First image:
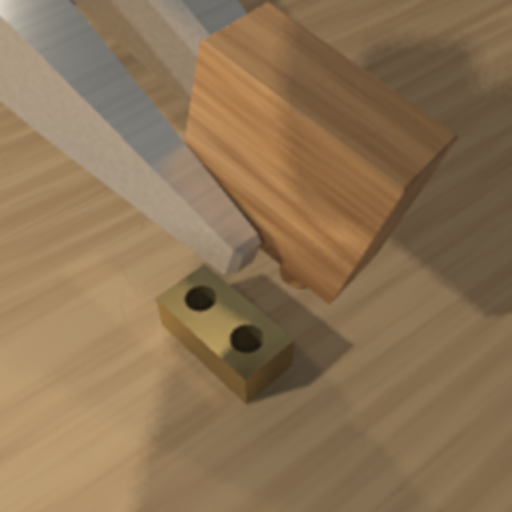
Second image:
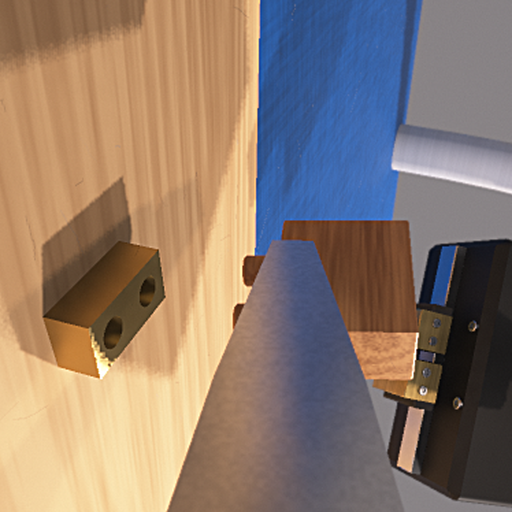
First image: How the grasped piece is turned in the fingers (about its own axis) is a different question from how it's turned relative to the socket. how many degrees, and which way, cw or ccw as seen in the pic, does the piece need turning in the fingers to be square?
6.9° cw

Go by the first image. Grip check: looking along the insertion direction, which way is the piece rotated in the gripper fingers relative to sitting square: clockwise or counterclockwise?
Counterclockwise

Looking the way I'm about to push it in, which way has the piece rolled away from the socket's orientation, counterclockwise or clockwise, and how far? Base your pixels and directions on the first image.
Counterclockwise, 7.4°.

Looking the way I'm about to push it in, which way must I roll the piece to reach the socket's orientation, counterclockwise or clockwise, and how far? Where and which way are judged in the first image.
Clockwise, 7.4°.

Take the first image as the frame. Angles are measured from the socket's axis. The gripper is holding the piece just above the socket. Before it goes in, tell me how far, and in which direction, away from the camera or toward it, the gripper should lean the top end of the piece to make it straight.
7.3 degrees, away from the camera

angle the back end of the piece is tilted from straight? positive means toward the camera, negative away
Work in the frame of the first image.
+7.3°

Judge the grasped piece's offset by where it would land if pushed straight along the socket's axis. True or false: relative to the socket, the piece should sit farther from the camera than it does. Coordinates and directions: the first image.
True

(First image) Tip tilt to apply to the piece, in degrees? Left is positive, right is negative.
-12.2°

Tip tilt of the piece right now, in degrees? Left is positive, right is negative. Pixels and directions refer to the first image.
+12.2°

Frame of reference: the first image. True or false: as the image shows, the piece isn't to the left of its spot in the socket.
True
